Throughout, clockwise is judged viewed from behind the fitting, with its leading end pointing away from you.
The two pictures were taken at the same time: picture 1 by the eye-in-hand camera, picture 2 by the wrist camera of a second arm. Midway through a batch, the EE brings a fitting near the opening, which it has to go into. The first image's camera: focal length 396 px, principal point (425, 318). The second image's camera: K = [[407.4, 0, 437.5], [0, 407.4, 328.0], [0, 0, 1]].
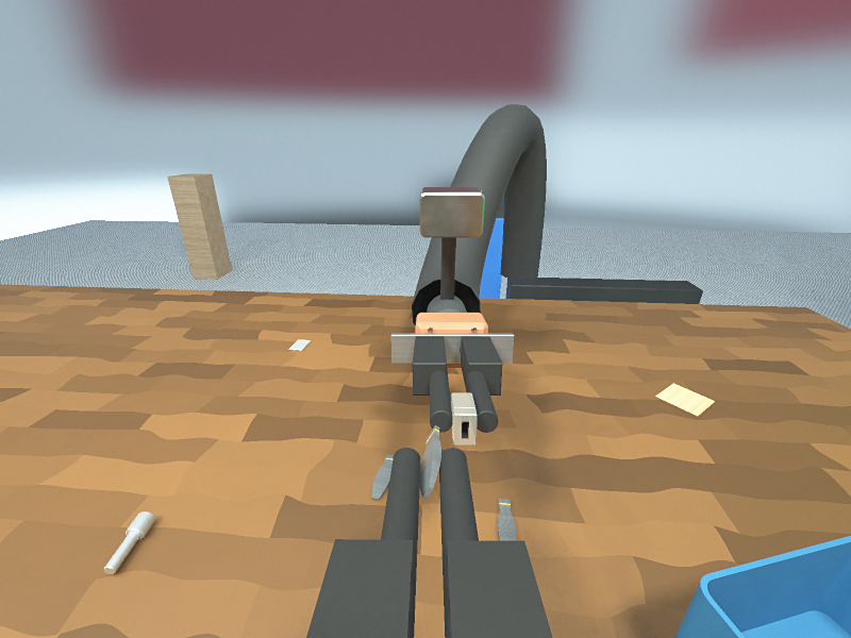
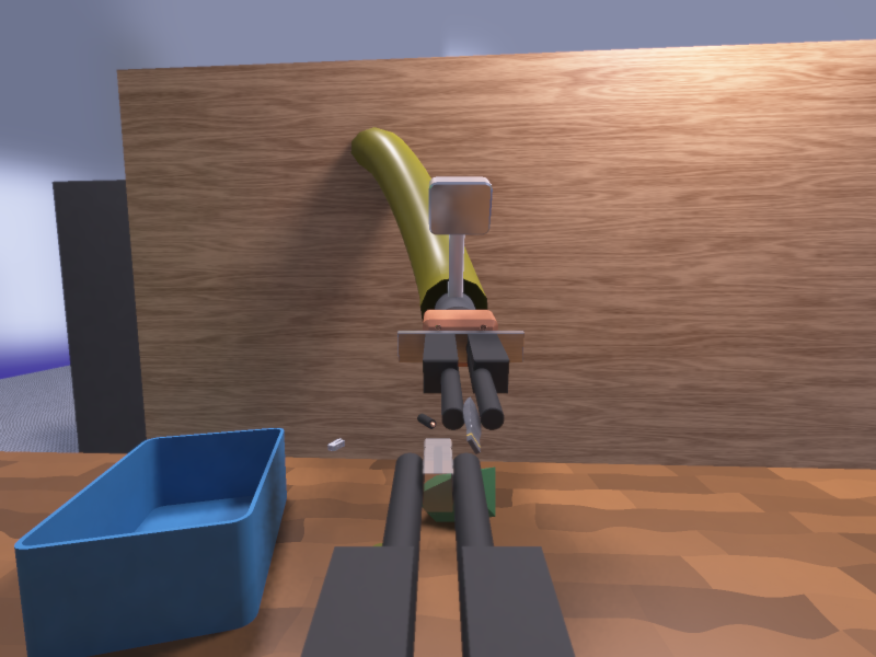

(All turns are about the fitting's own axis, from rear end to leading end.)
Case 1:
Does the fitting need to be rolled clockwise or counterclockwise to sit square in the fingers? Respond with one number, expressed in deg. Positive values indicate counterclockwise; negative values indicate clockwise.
31

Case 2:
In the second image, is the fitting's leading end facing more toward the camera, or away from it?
Toward

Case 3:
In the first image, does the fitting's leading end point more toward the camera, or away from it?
Away
